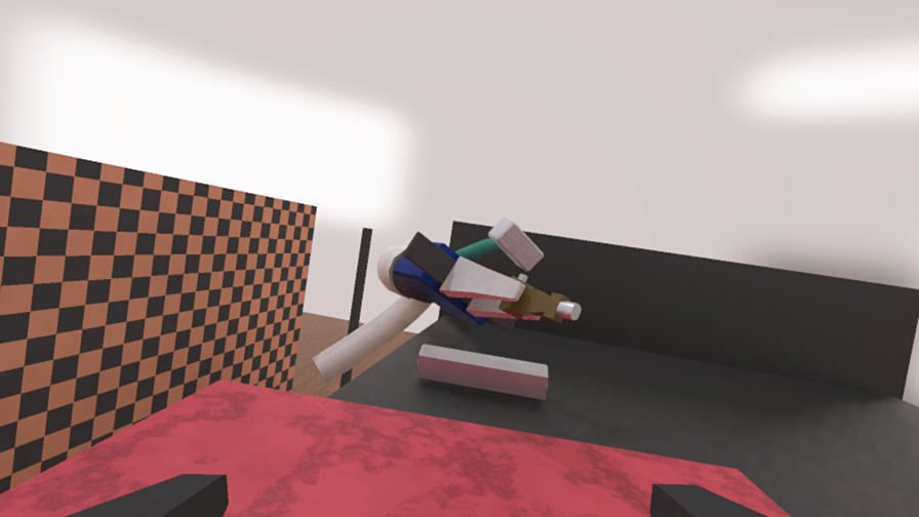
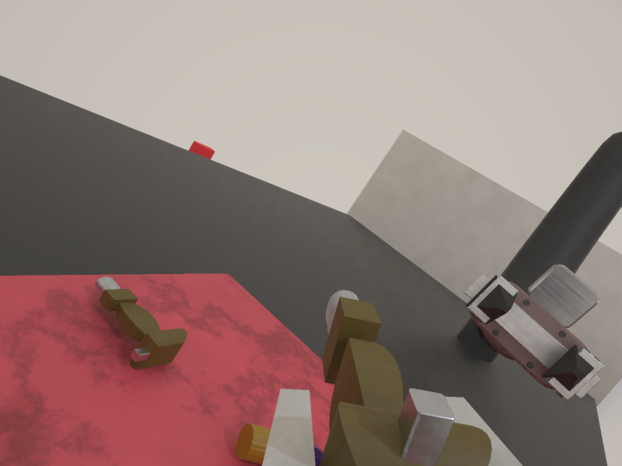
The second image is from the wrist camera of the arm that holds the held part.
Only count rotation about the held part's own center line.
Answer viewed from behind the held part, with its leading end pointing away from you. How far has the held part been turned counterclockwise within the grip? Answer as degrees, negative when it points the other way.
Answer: -9
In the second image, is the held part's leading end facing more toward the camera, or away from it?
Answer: Away
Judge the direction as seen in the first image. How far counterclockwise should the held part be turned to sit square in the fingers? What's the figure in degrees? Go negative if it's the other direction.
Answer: -9
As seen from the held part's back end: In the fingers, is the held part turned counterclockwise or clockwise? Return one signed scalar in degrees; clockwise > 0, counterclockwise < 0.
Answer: 9
